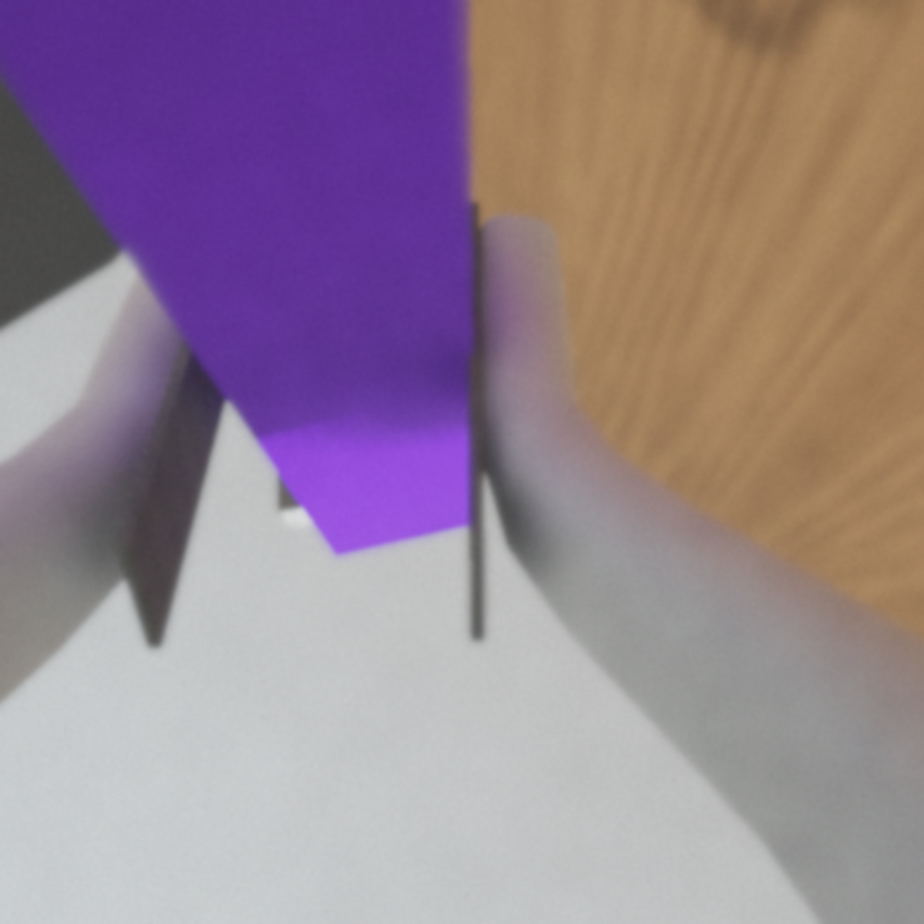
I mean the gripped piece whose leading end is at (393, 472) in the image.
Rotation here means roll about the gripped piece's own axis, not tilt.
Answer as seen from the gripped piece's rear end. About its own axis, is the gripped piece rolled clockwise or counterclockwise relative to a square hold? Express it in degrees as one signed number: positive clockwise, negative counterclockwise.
-12
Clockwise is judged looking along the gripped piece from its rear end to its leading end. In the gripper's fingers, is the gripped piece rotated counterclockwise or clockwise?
Counterclockwise
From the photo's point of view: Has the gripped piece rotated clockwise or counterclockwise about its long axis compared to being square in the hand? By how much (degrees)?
Counterclockwise, 12 deg
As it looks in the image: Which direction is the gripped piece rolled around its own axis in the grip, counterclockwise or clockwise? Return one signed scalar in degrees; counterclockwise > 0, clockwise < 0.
+12
